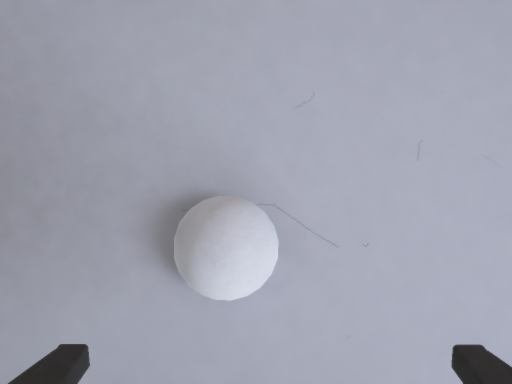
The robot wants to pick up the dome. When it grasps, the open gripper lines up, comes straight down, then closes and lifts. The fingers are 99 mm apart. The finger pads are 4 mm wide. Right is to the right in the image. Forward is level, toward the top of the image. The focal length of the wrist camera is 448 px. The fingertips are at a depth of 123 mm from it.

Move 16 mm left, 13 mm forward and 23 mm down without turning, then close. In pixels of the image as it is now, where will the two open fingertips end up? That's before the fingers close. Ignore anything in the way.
(66, 279) and (376, 278)

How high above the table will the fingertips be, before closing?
25 mm

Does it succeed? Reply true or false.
false
